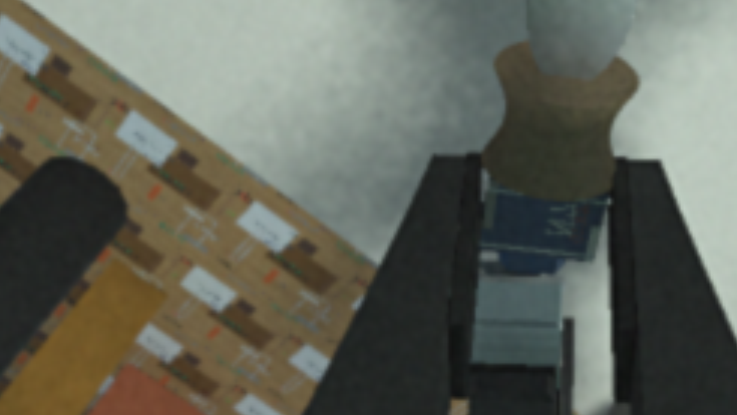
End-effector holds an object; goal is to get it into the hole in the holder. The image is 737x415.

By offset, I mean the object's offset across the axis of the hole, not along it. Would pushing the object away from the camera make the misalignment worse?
No
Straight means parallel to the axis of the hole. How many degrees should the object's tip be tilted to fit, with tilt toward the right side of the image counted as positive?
7°
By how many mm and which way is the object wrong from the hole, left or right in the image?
2.4 mm right
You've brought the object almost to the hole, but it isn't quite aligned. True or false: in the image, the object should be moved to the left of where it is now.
True
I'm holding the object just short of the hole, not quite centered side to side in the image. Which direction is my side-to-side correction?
Leftward.
